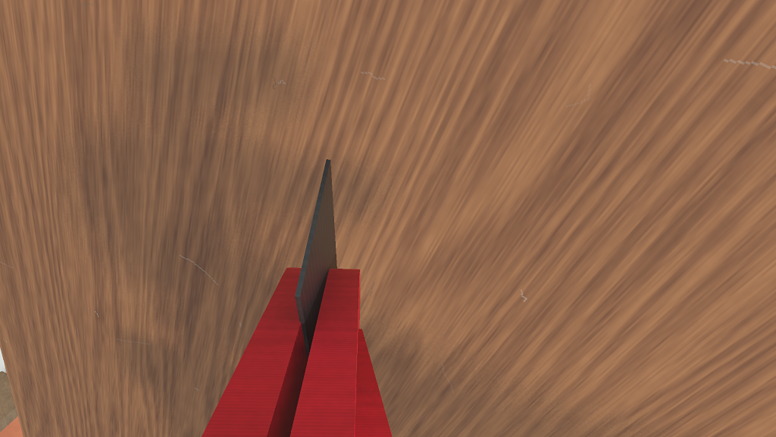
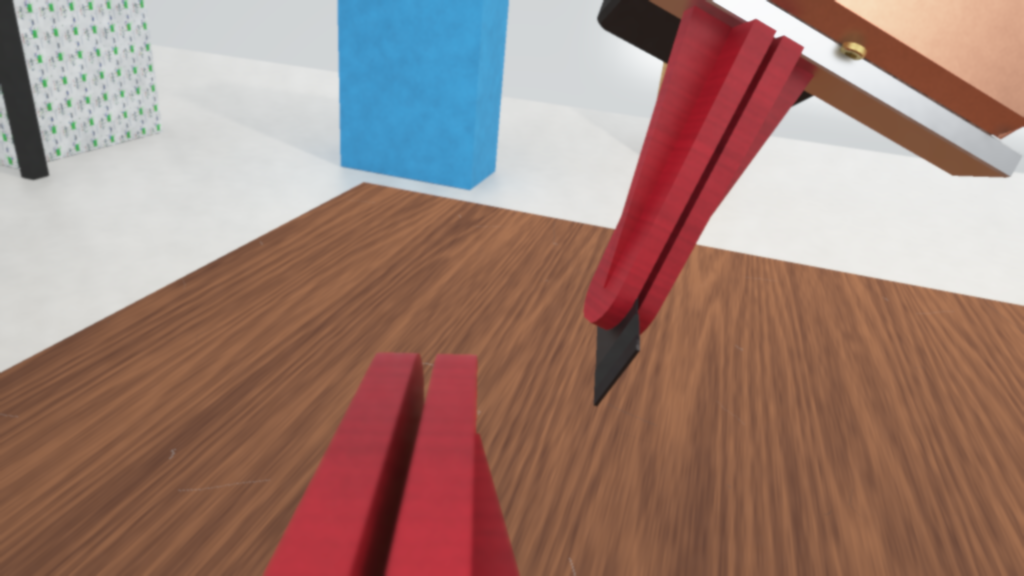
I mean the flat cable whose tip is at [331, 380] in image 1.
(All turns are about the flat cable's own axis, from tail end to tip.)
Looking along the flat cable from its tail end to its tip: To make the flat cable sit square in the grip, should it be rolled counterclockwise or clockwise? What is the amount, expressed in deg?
counterclockwise, 5 degrees

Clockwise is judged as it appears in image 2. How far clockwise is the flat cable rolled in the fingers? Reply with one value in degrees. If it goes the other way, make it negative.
-5

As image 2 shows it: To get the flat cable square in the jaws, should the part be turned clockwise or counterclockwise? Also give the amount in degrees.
clockwise, 5 degrees

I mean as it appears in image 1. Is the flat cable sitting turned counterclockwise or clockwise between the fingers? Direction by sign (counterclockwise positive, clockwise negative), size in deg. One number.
-5
